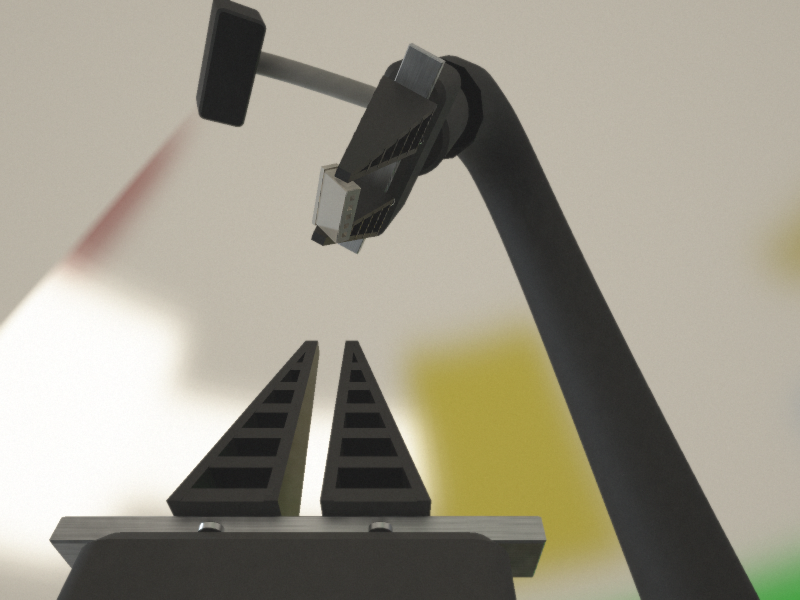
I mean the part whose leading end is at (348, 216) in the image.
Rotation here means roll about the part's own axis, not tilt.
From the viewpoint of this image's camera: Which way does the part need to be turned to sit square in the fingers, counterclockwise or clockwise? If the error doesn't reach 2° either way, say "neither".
clockwise
